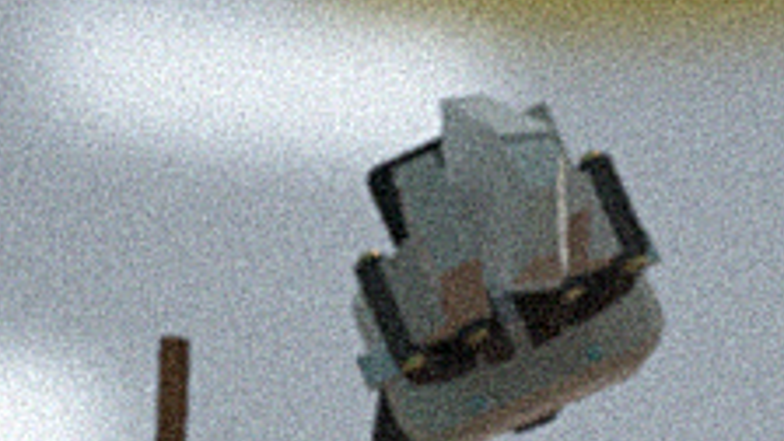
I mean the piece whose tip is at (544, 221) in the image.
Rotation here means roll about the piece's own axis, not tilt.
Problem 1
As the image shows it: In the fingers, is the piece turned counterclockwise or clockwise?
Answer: Clockwise
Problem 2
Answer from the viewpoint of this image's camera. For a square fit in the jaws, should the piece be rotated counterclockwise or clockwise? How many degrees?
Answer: Counterclockwise, 18°
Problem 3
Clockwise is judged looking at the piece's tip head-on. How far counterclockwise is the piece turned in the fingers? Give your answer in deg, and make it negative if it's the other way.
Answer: -18
